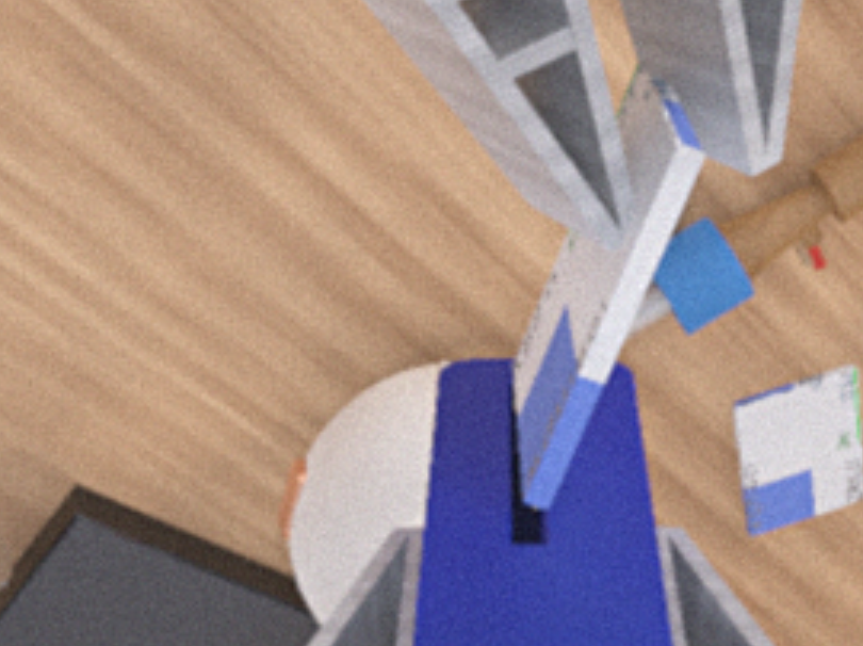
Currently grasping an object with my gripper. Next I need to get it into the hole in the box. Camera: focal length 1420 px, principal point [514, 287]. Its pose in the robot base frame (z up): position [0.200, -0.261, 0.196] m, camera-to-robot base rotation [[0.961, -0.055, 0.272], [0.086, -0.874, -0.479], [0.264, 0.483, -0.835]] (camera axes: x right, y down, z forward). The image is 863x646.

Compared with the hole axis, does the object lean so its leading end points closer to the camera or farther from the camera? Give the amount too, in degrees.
Closer, 4 deg

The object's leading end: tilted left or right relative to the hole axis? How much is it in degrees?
Left, 20 deg

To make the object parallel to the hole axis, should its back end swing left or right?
Left

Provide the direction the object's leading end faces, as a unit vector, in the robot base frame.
[-0.28, -0.96, 0.01]

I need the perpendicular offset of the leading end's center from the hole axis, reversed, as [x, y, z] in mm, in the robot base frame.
[-0.7, 0.1, 2.1]

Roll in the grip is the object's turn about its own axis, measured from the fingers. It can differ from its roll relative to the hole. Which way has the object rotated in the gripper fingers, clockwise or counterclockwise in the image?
Clockwise

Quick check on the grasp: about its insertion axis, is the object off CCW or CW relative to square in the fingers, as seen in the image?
CW

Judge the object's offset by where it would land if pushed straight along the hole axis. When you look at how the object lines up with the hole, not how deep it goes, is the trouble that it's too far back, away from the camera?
Yes

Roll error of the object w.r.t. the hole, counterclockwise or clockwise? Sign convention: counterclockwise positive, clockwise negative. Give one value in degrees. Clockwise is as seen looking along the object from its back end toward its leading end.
2

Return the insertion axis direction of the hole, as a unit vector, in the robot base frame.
[0.08, -1.00, 0.05]

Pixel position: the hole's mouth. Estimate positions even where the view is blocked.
[527, 455]

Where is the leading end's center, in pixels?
[528, 431]

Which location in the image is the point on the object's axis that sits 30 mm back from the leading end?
[660, 122]

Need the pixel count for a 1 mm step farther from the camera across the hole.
6.5

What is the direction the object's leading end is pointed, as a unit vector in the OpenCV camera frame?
[-0.35, 0.86, 0.37]

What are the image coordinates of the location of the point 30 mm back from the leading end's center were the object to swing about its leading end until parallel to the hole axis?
[530, 107]

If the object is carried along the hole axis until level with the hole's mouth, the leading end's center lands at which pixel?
[528, 441]
